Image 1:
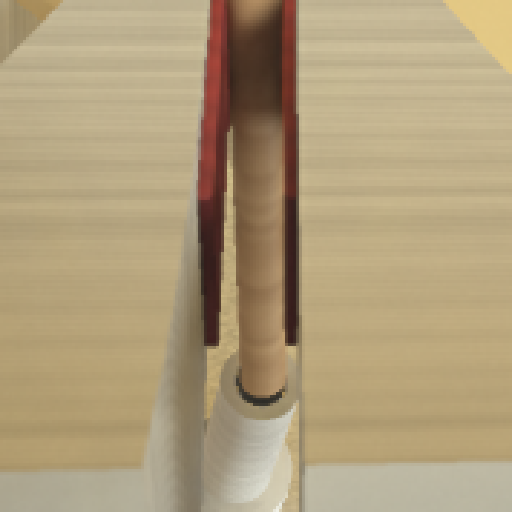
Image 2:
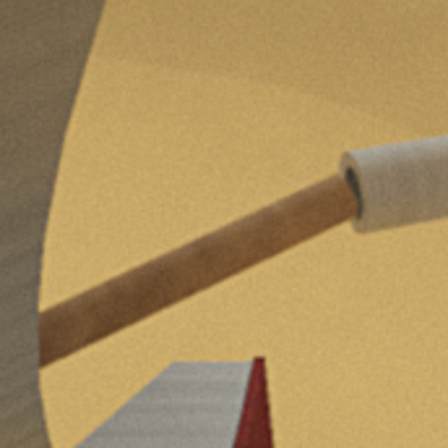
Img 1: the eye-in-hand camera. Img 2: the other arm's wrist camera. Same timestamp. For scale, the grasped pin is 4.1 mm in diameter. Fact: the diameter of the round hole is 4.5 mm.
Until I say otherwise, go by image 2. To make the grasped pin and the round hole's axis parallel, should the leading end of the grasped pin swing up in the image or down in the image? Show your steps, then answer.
Leading end at (345, 195)
20 mm back along its center line: (134, 296)
If it were straight, that would be at (113, 236)
The difference has a component of 62.1 px down in the image
At about 12.41 px/mm, that's 62.1 / 12.41 = 5.0 mm
Its rear end leans asin(5.0 / 20) = 14° that way, so its leading end points up in the image
Answer: down

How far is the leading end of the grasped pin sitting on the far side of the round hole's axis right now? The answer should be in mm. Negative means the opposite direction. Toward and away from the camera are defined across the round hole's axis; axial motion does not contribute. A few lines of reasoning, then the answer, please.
Image 2: leading end at (345, 195), round hole at (353, 193)
Image 1: leading end at (263, 376), round hole at (261, 381)
Let g be the gap along the axis, d the offset away from image 2's camera, and s the offset downward in image 2
s ≈ 0.0 mm
In image 2 it looks 0.6 mm out along the axis: 0.95 g + 0.31 d = 0.6
In image 1 it looks 0.1 mm across the axis (right is positive): 0.62 d - 0.79 s = 0.1
Solving: g = 0.6 mm, d = 0.2 mm
Answer: 0.2
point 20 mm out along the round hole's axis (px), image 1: (295, 268)
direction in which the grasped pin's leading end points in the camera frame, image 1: [-0.03, 0.82, 0.57]
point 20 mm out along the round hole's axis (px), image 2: (121, 234)
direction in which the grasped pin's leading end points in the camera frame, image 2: [0.82, -0.45, 0.36]
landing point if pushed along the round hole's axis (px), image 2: (352, 194)
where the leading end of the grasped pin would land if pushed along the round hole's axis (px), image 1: (262, 380)

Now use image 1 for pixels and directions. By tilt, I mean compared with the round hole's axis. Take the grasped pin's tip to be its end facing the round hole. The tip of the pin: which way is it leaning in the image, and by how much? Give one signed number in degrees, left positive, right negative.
-11°
